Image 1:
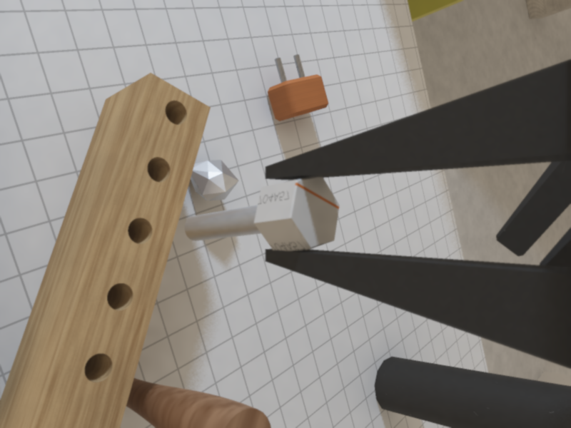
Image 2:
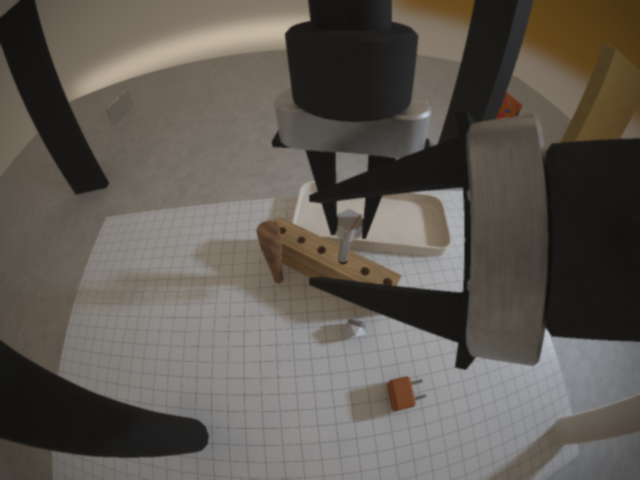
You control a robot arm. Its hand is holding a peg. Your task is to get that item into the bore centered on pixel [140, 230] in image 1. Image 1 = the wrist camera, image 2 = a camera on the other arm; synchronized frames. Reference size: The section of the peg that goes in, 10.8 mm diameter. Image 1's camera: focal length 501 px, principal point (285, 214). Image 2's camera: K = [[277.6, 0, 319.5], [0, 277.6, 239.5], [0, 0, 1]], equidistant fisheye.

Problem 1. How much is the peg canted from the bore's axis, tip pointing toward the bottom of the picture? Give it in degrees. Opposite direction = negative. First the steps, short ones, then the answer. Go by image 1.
Tip at (195, 228)
50 mm back along its center line: (276, 216)
If it were straight, that would be at (270, 221)
The difference has a component of 4.3 px toward the top of the picture
At about 2.79 px/mm, that's 4.3 / 2.79 = 1.5 mm
Its tail end leans asin(1.5 / 50) = 2° that way, so its tip points toward the bottom of the picture
=> 2

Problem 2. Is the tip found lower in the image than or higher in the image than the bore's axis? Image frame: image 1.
lower

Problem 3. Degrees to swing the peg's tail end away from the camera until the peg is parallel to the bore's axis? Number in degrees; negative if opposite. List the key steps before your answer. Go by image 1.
Tip at (195, 228)
50 mm back along its center line: (276, 216)
If it were straight, that would be at (270, 221)
The difference has a component of 6.8 px further from the camera
At about 2.12 px/mm, that's 6.8 / 2.12 = 3.2 mm
Its tail end leans asin(3.2 / 50) = 4° that way, so its tip points nearer to the camera
=> -4

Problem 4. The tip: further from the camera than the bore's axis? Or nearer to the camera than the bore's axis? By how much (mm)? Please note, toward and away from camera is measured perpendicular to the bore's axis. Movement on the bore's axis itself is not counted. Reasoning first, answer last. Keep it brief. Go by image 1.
Image 1: tip at (195, 228), bore at (140, 230)
Image 2: tip at (342, 257), bore at (342, 260)
Let g be the gap along the axis, d the offset away from image 1's camera, and s the offset downward in image 1
s ≈ 1.1 mm
In image 1 it looks 22.6 mm out along the axis: 0.44 g + 0.9 d = 22.6
In image 2 it looks 2.7 mm out along the axis: 0.55 g - 0.83 d - 0.03 s = 2.7
Solving: g = 24.7 mm, d = 13.1 mm
=> further, 13.1 mm
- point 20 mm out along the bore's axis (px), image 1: (162, 228)
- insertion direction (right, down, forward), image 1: [-0.67, 0.07, 0.74]
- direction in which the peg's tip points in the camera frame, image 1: [-0.71, 0.10, 0.70]
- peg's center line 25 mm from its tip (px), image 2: (345, 245)
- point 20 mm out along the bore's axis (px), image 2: (344, 250)
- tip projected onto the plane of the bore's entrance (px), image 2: (340, 269)
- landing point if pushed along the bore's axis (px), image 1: (166, 230)

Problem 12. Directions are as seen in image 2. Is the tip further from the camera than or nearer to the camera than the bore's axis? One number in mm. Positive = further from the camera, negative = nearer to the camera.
-13.1
